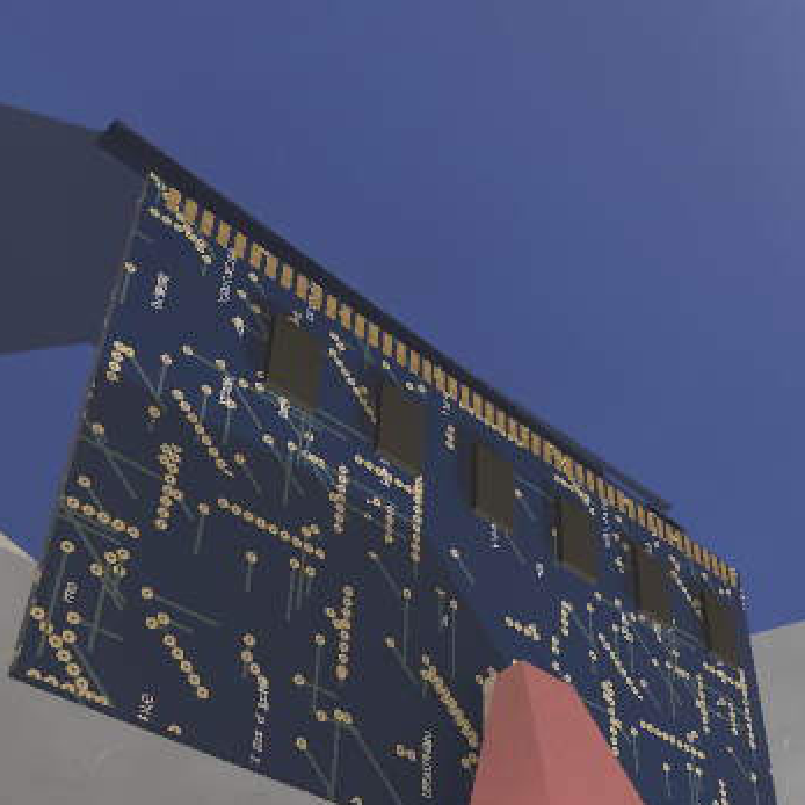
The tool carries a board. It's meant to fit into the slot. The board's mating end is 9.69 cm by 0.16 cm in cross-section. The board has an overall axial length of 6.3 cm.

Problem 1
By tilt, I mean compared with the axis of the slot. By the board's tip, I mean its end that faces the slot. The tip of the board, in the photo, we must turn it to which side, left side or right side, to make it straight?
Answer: left

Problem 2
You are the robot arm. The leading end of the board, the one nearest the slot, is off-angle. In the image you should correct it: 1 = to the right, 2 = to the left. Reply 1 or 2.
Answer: 2

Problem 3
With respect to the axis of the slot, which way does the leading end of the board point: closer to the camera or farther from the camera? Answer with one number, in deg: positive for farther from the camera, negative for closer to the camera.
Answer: 2

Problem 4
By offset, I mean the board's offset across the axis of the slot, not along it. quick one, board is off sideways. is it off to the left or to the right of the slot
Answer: to the right

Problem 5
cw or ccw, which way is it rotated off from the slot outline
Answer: ccw
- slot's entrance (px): (448, 377)
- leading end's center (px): (494, 411)
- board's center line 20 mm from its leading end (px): (495, 529)
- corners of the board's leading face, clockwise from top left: (172, 185), (728, 564), (719, 569), (165, 196)

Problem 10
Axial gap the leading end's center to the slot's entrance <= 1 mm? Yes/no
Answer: no
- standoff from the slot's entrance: 0.8 cm
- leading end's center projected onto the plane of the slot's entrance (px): (490, 369)
